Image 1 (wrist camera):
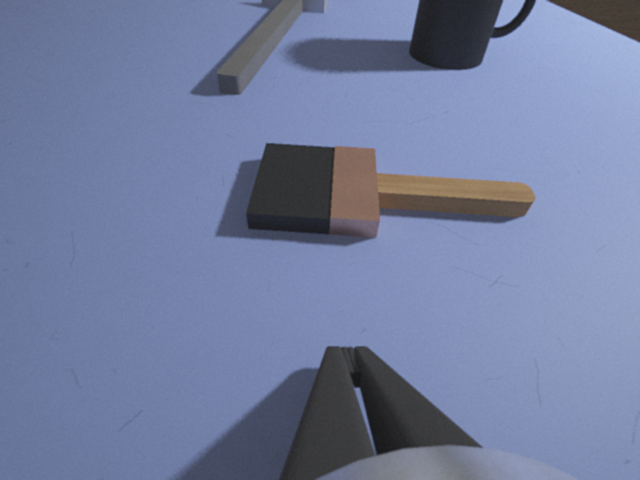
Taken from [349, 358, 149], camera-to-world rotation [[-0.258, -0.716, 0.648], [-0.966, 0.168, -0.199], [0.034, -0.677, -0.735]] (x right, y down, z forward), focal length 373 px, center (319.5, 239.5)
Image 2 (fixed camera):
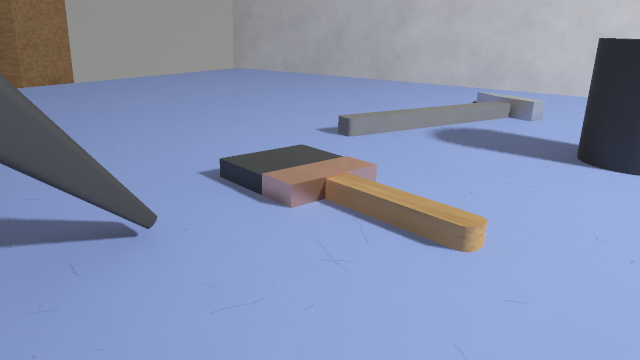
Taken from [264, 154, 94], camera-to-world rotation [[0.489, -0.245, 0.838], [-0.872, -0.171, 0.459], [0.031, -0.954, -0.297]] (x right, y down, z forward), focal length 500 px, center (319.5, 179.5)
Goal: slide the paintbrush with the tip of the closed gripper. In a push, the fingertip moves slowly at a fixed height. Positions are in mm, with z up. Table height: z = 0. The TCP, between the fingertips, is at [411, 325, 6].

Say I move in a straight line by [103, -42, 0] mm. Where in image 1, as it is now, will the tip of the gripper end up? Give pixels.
[360, 183]

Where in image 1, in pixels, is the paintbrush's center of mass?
[359, 188]

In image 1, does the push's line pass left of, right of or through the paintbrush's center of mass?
Through it

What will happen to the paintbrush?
It slides along with almost no turn.
